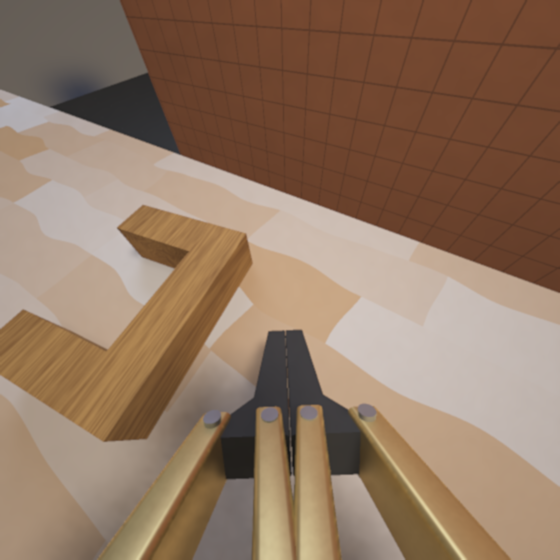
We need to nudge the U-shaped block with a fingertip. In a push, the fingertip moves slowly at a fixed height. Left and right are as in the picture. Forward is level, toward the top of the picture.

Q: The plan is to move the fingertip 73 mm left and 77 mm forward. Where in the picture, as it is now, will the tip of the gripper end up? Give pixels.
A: [183, 239]

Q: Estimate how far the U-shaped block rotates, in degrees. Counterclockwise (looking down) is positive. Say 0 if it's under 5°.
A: 37
